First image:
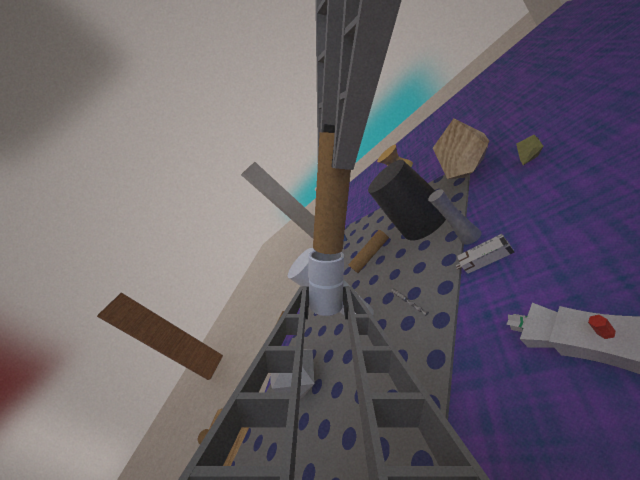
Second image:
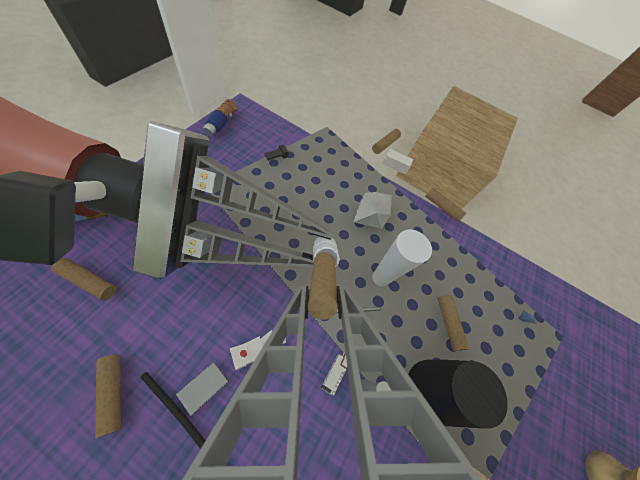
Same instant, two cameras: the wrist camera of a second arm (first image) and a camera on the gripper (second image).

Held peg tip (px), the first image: [327, 247]
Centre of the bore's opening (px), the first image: [326, 254]
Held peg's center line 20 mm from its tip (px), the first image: [330, 214]
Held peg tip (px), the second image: [324, 262]
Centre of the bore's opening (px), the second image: [326, 259]
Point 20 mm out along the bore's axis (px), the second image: [327, 269]
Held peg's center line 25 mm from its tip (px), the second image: [323, 276]
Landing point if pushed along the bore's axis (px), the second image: [324, 260]
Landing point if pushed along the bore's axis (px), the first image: [327, 255]
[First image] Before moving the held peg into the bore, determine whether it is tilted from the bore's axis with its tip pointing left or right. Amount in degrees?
4° left
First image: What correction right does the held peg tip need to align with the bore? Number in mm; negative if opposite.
-0.8
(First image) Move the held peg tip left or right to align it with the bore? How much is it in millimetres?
0.8 mm left
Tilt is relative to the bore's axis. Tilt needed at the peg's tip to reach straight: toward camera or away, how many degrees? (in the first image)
Toward, 2°
